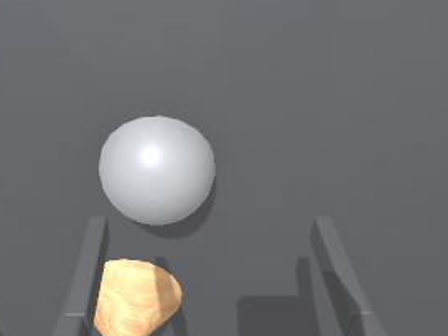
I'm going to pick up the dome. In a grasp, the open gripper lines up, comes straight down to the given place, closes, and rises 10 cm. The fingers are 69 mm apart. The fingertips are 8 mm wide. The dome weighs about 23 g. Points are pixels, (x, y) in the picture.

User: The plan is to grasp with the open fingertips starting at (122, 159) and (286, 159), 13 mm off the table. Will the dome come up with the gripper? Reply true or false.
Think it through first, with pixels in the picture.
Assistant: Way in: a finger hits the dome at (120, 179).
Answer: false
